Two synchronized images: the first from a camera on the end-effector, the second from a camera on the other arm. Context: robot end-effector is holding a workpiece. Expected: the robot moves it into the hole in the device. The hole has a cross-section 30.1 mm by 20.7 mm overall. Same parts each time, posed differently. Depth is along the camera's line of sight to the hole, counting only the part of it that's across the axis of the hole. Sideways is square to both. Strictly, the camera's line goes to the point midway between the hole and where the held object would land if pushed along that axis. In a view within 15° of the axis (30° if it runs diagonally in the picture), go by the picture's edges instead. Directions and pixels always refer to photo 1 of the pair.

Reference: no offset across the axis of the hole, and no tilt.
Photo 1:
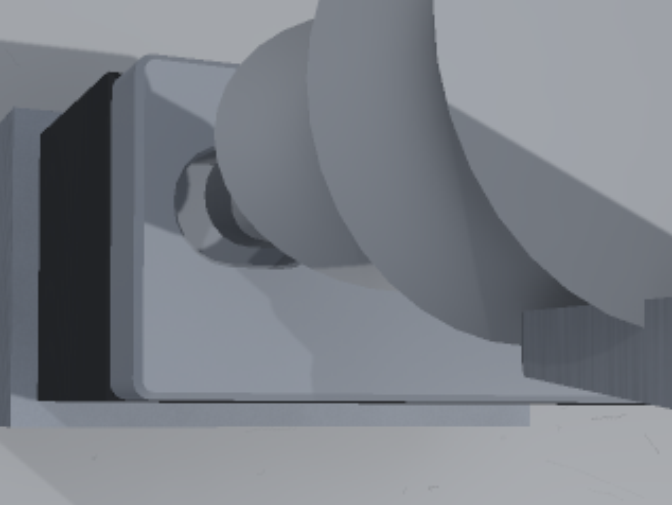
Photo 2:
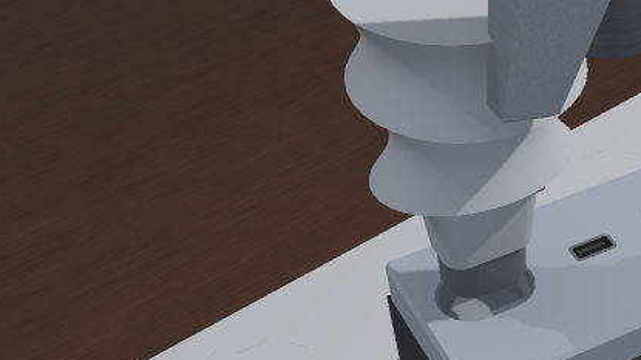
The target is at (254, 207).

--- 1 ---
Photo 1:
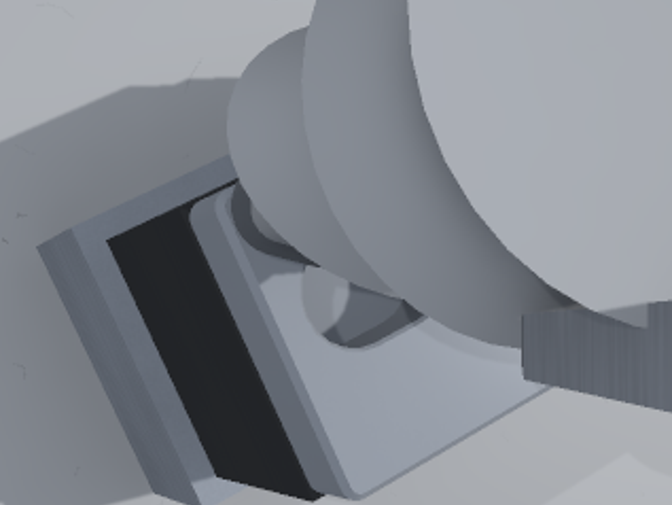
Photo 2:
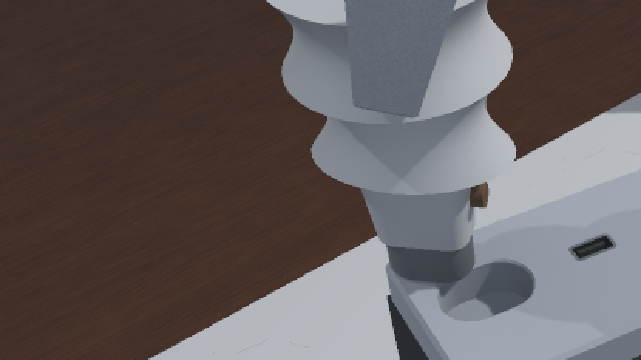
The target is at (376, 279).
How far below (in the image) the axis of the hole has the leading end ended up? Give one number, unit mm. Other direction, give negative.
-14.4
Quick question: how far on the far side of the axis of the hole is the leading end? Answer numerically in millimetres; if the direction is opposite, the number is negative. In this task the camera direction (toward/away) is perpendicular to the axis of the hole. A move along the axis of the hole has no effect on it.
-12.9
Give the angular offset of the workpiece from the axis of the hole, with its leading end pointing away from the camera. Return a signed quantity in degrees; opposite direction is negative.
1
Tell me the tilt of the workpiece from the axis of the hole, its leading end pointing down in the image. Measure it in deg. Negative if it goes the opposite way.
3
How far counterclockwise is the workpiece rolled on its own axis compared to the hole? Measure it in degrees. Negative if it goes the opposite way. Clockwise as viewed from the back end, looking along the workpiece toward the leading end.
-39

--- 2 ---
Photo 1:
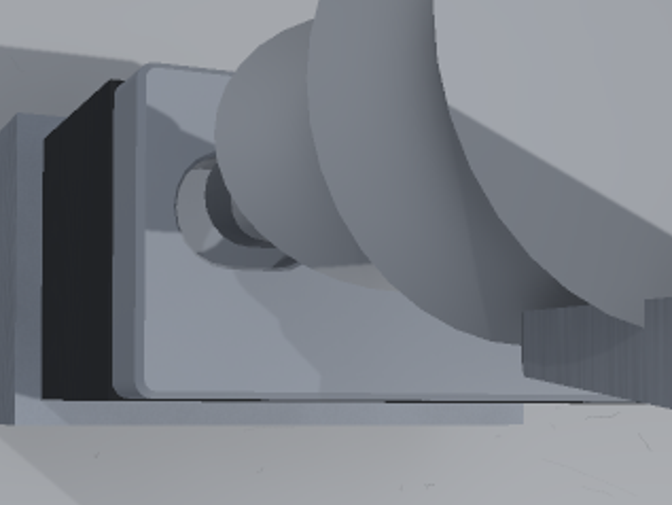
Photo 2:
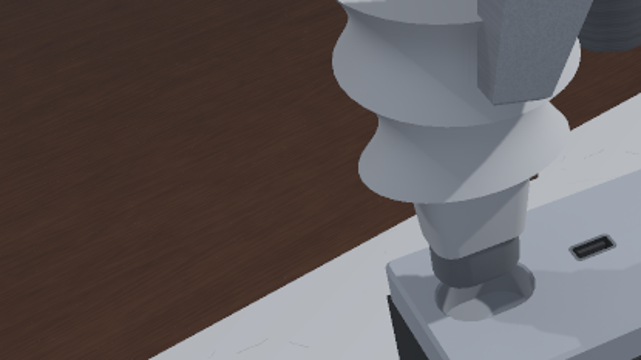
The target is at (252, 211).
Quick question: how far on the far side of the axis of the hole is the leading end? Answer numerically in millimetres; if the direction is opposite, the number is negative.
-2.0
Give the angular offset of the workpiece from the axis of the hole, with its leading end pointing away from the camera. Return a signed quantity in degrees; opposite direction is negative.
0
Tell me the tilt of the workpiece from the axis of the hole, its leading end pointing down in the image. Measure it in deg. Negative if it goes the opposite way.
0
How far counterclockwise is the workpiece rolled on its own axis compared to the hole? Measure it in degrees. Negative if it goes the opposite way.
0

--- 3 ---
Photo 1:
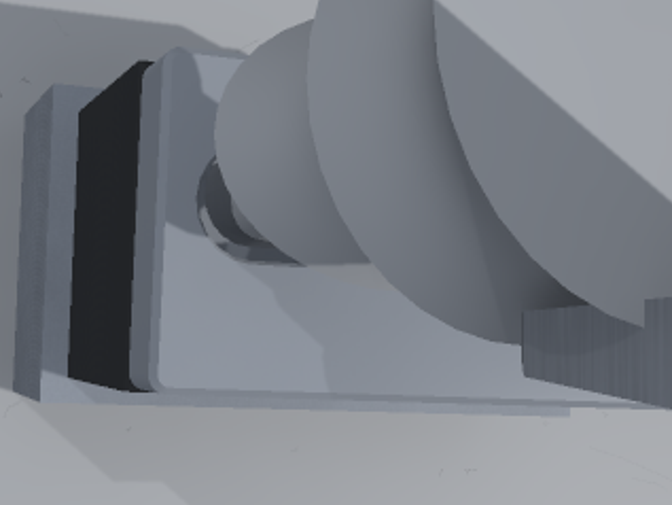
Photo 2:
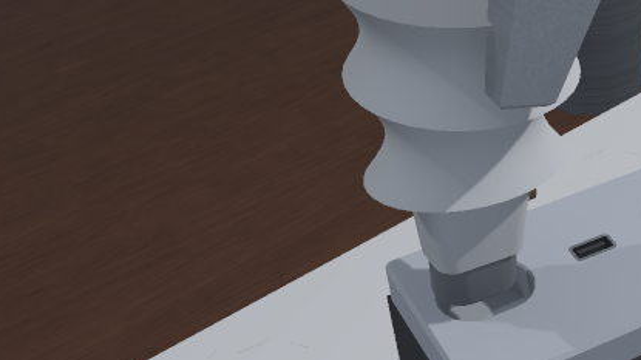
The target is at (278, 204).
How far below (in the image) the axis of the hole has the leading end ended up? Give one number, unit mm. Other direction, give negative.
-0.9
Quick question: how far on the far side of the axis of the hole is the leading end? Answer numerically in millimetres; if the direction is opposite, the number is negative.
-3.2
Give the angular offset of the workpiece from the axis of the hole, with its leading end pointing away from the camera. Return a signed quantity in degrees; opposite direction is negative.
-5
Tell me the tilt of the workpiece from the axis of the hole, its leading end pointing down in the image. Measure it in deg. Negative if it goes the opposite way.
3
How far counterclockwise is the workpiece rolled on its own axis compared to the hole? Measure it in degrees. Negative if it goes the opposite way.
1
